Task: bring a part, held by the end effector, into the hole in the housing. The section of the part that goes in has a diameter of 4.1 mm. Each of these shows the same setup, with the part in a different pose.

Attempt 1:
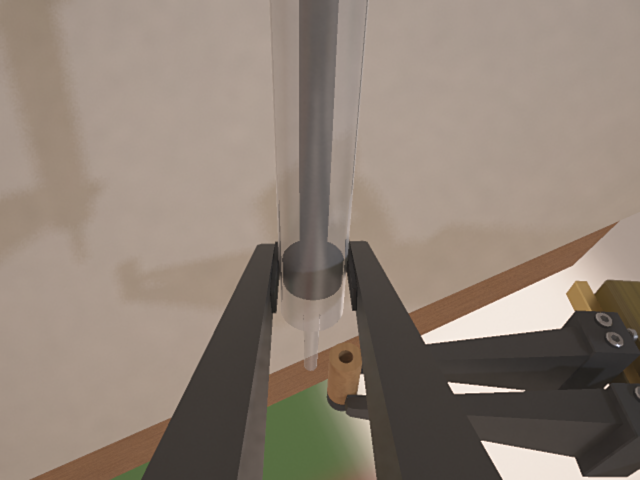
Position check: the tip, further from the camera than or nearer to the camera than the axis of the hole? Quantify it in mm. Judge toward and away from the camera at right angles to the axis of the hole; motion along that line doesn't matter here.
Nearer, 12.2 mm

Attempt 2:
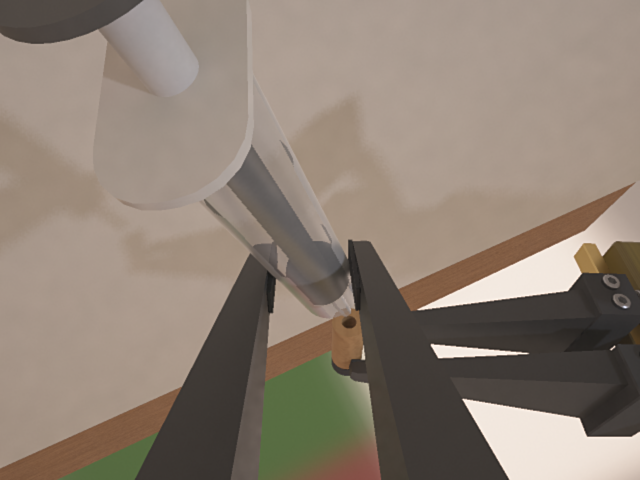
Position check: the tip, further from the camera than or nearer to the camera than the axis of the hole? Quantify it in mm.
Nearer, 1.5 mm

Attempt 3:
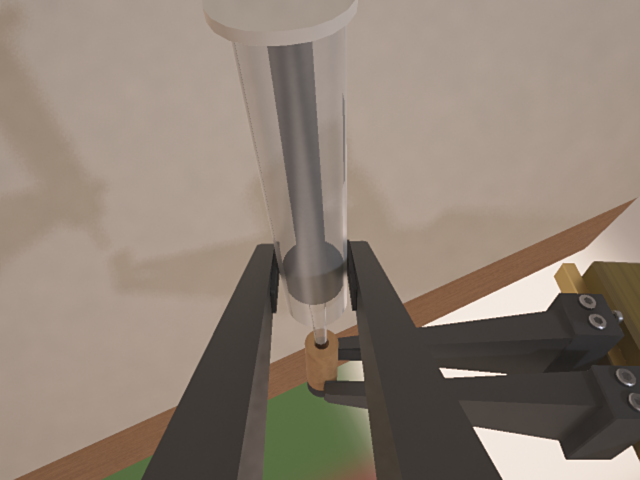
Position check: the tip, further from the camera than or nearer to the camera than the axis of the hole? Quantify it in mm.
Nearer, 5.0 mm

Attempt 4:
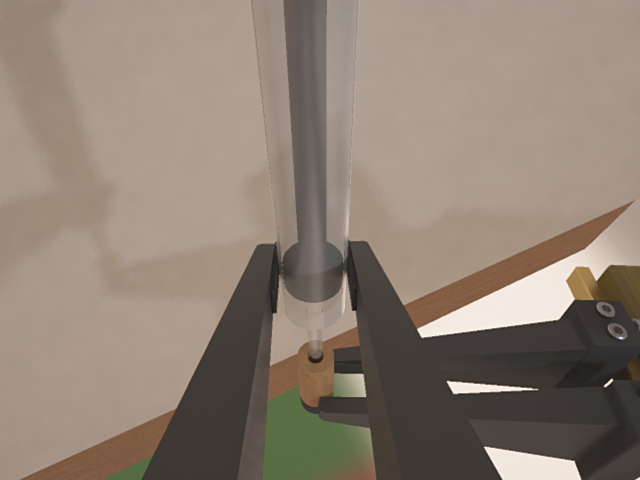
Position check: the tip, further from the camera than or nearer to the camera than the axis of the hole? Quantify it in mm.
0.0 mm

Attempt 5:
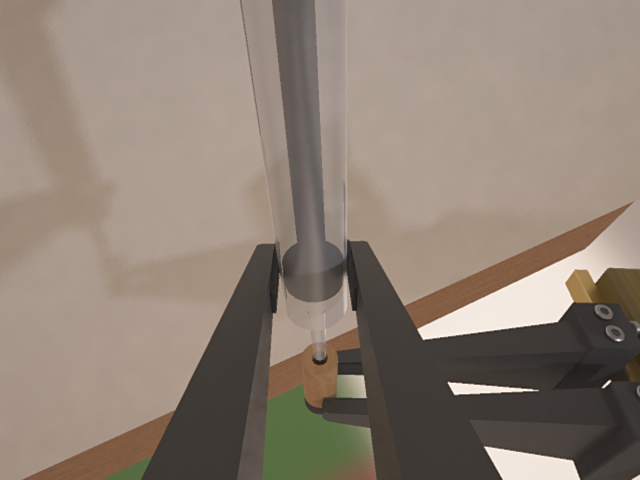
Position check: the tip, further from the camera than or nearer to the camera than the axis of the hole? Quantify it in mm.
Nearer, 1.8 mm
